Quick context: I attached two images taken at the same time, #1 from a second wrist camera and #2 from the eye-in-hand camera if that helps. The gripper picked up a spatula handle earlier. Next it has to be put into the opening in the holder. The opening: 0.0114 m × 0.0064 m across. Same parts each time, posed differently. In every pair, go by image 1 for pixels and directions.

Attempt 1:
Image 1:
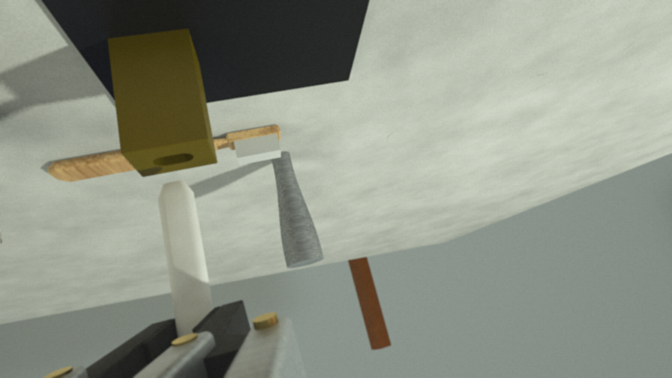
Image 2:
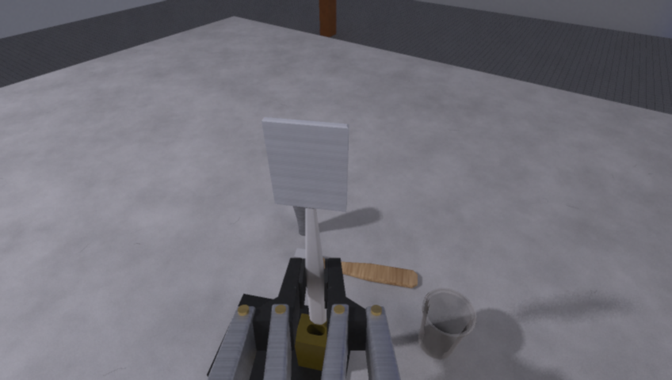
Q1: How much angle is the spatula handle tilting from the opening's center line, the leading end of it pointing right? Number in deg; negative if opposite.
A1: -0.3

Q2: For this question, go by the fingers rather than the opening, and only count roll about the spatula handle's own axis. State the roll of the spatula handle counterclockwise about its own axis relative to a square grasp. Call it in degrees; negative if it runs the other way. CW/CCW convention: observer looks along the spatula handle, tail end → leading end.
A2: -9.4

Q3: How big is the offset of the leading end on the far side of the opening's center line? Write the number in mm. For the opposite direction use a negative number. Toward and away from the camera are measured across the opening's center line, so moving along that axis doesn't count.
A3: 2

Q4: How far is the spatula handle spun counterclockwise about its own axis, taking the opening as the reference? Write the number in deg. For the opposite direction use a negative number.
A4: 2.0
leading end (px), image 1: (173, 183)
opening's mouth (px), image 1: (173, 159)

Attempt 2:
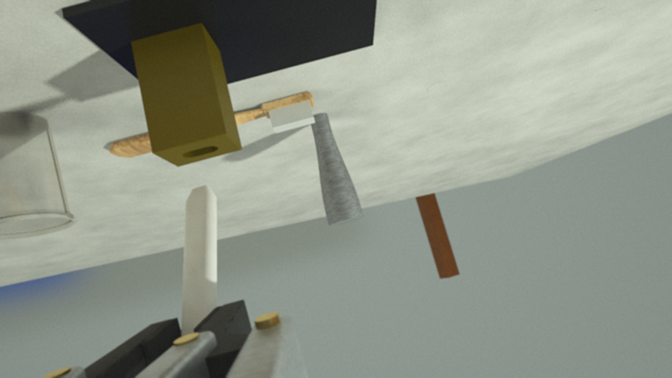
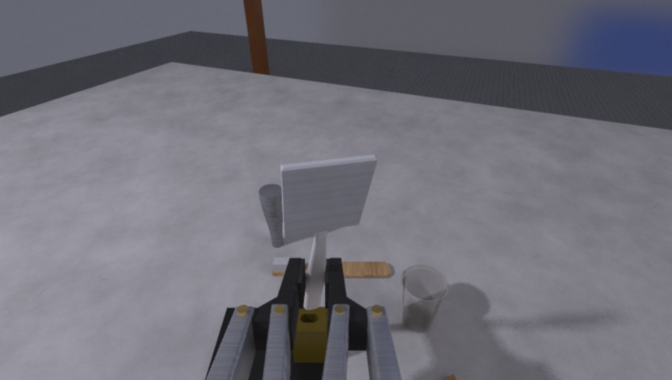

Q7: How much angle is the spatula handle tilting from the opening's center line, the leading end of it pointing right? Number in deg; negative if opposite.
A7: 10.5

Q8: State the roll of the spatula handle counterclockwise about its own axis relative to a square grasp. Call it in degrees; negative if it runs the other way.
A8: 13.6

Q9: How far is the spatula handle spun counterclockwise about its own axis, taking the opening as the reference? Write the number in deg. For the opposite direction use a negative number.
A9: 14.5
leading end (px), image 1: (201, 189)
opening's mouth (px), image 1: (200, 152)

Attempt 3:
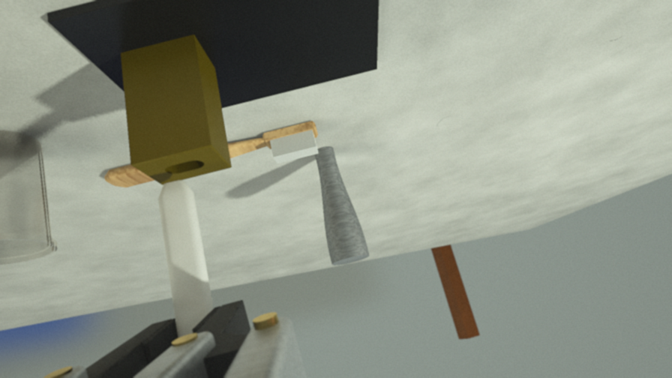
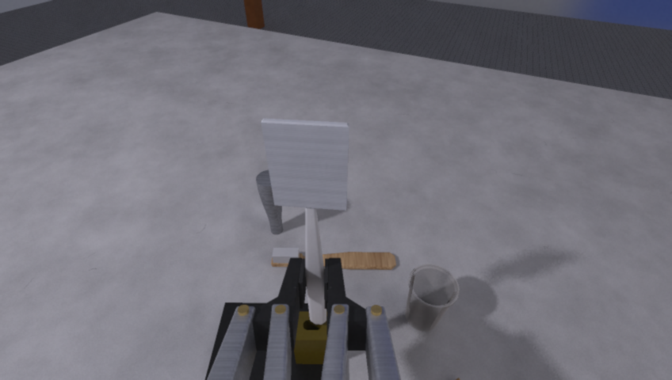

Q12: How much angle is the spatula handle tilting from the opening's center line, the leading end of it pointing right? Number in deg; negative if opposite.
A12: -1.7

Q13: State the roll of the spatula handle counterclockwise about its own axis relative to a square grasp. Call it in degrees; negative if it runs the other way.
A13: -5.9

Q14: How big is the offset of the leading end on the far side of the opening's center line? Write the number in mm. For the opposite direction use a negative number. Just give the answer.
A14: 1

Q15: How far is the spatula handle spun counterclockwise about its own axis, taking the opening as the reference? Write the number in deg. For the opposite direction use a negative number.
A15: -5.9
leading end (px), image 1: (173, 183)
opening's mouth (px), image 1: (184, 167)

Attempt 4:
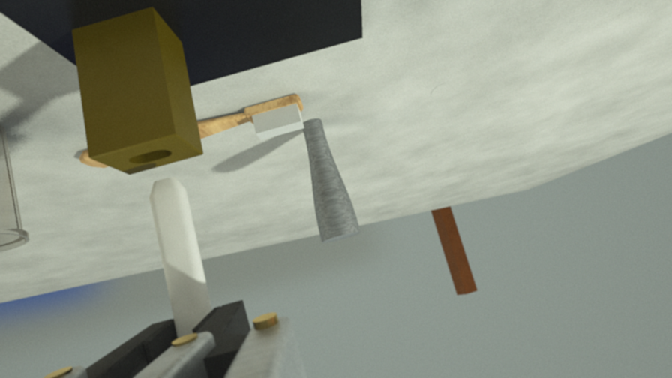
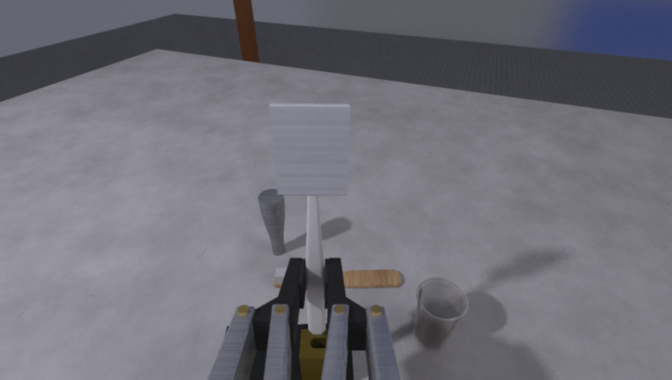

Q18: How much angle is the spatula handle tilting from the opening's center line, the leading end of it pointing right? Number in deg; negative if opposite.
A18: -1.9

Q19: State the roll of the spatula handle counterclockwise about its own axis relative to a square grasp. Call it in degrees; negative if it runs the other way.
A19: 0.0

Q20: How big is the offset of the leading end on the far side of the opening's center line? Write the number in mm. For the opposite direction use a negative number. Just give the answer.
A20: 2

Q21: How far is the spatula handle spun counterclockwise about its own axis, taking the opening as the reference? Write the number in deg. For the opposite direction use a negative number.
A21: -1.6
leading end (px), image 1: (164, 180)
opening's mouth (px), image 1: (150, 157)

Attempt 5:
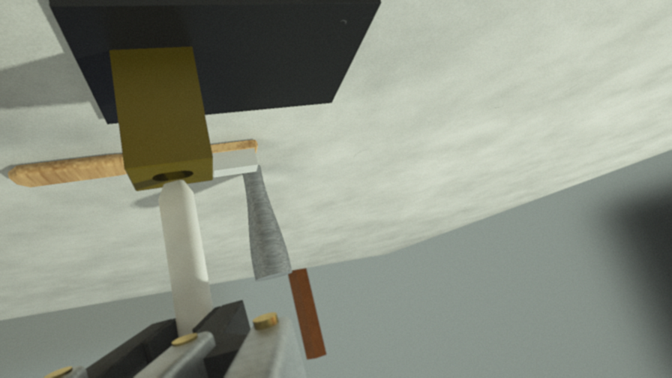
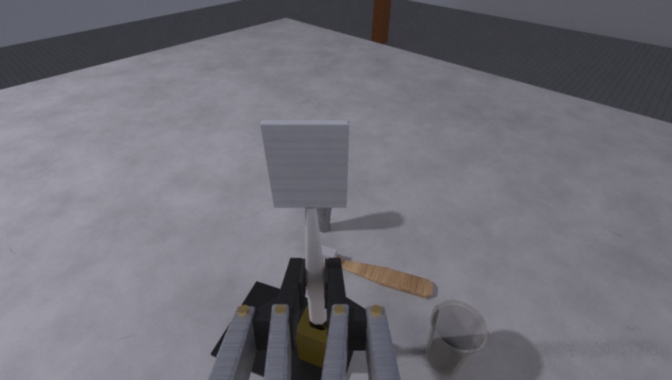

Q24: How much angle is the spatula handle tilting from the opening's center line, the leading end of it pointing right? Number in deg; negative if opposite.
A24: 0.0

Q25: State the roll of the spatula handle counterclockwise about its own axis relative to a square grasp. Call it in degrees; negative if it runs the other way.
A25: 0.0

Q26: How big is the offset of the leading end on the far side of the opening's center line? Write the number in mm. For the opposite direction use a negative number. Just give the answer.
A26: 0

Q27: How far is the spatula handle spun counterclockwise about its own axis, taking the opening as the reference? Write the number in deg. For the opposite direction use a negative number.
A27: 19.9
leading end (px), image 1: (173, 183)
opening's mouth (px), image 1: (173, 175)

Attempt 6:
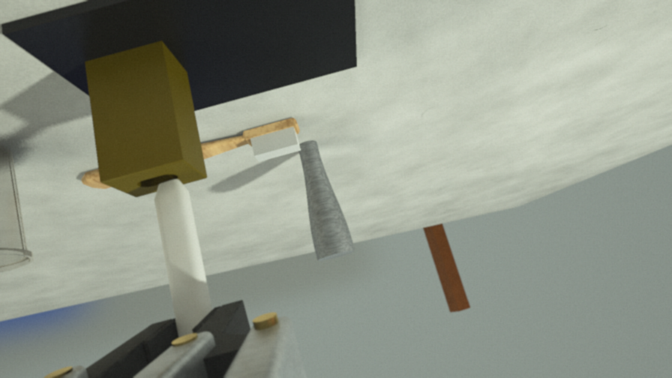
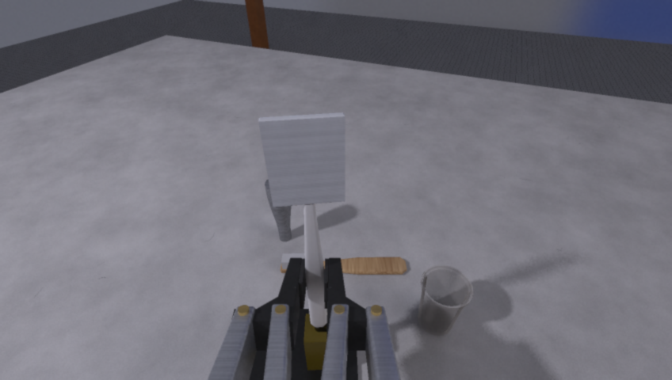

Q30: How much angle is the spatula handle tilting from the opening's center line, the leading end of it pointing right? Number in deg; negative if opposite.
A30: -0.9

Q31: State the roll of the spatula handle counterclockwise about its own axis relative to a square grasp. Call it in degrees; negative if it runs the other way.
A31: 6.2

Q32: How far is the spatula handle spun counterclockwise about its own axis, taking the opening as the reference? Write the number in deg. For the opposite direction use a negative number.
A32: 6.2
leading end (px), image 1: (169, 182)
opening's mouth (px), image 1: (157, 180)
